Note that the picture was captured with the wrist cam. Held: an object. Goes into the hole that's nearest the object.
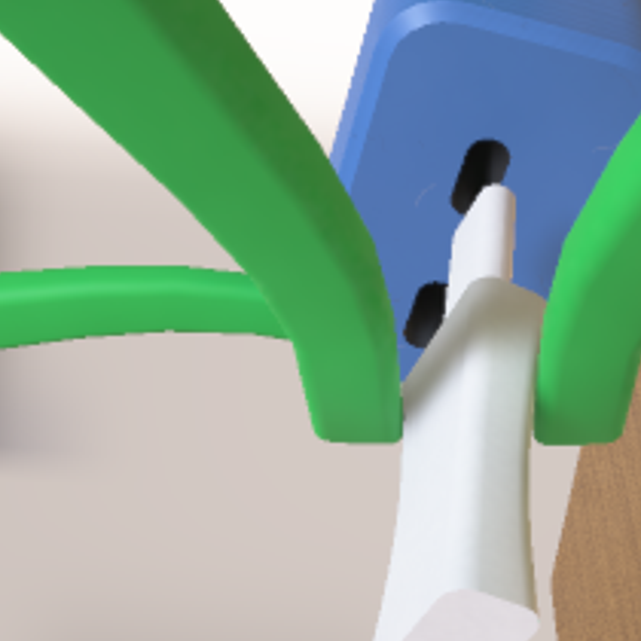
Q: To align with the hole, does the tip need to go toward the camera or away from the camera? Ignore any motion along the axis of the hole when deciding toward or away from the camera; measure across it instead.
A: away
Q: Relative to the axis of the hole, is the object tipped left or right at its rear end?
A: left
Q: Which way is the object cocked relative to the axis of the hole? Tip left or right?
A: right
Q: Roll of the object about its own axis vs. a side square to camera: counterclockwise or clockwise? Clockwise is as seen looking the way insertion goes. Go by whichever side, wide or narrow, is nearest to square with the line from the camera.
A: clockwise
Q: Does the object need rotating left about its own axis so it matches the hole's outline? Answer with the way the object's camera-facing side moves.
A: yes
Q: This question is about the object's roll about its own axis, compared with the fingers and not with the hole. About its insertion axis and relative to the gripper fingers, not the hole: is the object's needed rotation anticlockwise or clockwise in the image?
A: anticlockwise
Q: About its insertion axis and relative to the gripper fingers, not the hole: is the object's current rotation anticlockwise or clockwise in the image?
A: clockwise
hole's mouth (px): (480, 178)
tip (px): (484, 218)
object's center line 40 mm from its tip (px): (456, 548)
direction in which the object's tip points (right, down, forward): [0.08, -0.70, 0.71]
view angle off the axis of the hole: 35.0 degrees
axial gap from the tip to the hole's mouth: 8 mm
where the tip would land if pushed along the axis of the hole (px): (483, 168)
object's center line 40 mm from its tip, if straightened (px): (487, 543)
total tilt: 3.4 degrees
